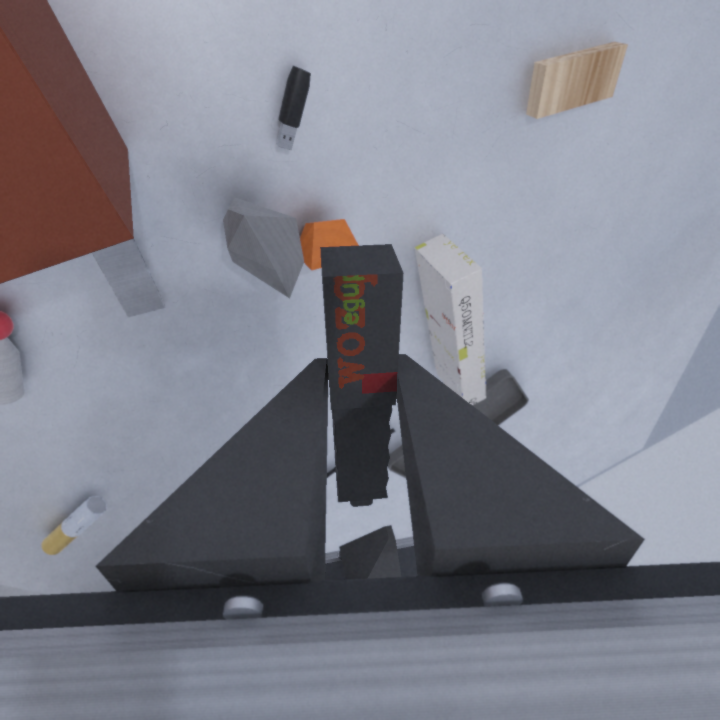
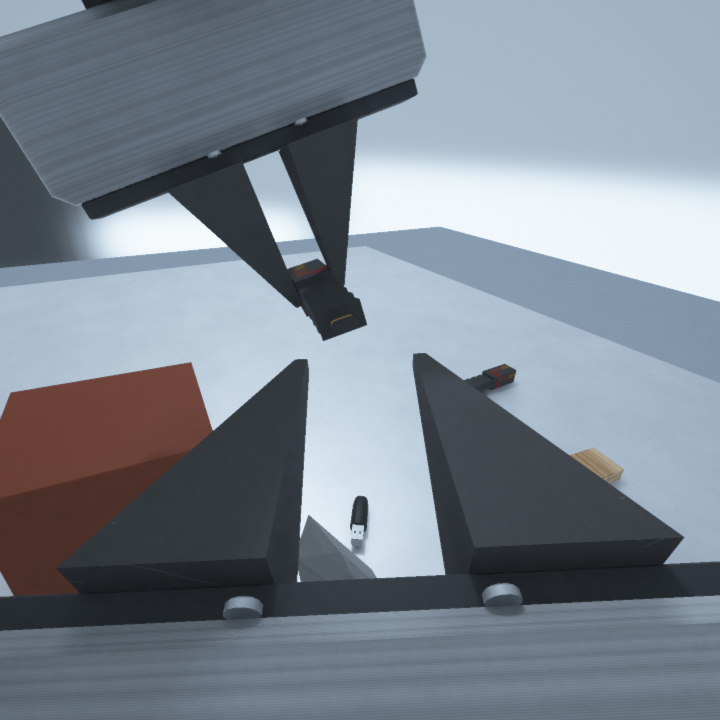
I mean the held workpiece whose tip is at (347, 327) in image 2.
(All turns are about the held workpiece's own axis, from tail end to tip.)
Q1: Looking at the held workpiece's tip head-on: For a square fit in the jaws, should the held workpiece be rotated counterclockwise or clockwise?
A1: counterclockwise
